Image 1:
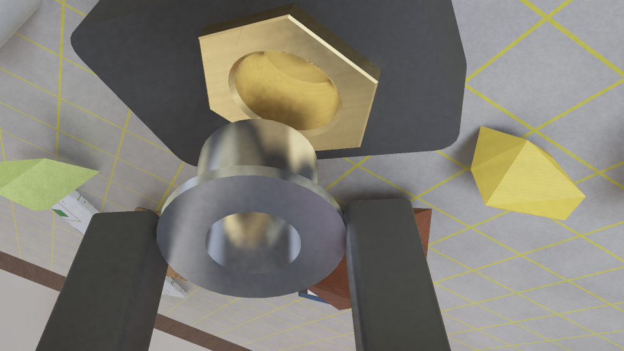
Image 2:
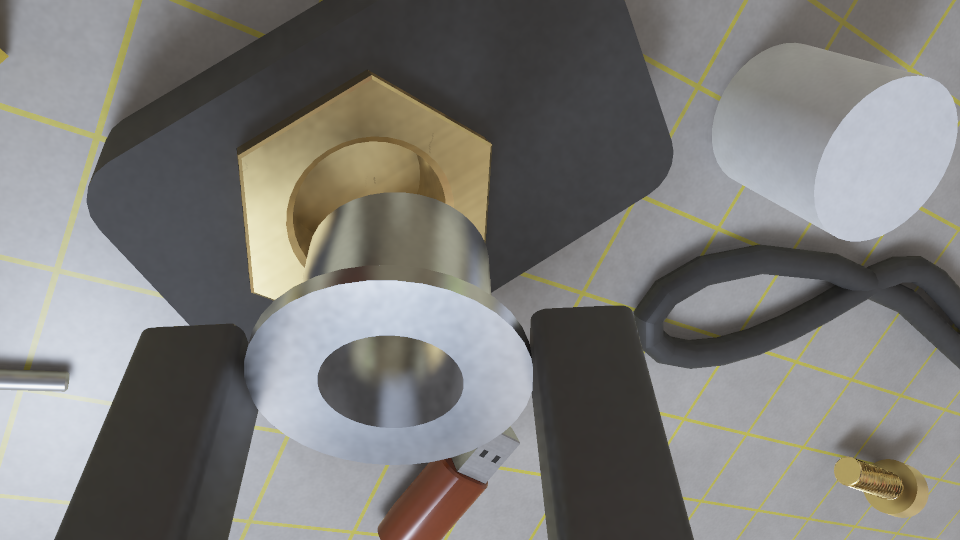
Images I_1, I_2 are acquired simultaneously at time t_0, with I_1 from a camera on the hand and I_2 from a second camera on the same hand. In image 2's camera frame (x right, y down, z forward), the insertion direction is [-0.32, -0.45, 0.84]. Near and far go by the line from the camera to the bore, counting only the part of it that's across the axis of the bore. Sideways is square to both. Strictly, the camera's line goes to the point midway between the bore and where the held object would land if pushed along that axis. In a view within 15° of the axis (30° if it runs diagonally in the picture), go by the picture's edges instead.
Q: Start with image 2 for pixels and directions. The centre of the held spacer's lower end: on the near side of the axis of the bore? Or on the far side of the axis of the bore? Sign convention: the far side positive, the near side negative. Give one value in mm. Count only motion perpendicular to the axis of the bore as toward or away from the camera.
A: -1.0
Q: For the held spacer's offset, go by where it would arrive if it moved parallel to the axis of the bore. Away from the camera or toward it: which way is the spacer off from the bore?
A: toward
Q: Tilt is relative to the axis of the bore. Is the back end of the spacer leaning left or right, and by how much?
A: Left, 20°
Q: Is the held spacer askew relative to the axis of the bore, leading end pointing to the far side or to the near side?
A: Near side
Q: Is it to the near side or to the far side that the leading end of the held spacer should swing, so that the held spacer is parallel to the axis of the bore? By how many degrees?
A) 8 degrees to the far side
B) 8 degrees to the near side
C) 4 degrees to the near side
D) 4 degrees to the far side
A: A
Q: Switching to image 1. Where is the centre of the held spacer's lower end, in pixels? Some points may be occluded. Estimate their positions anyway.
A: (259, 166)
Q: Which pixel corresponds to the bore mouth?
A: (284, 97)
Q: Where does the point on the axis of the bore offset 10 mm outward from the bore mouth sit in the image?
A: (269, 135)
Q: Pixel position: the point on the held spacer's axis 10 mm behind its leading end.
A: (256, 206)
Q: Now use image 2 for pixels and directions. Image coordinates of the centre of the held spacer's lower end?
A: (399, 264)
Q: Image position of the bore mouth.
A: (373, 218)
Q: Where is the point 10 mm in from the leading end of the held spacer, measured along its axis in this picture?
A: (395, 326)
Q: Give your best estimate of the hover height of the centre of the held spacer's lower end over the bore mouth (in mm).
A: 16.5
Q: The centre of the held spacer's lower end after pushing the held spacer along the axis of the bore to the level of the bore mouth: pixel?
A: (372, 211)
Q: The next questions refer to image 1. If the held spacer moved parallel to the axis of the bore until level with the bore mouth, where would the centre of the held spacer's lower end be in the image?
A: (285, 101)
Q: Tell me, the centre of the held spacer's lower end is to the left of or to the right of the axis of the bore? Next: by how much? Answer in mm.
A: 0.4 mm right
